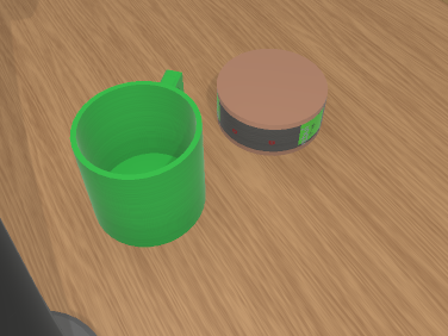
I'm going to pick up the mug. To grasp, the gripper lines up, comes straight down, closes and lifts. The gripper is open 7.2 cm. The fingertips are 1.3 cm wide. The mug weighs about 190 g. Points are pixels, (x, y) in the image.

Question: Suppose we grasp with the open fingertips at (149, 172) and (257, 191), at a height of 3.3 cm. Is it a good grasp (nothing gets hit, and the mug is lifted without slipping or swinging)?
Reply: Yes.
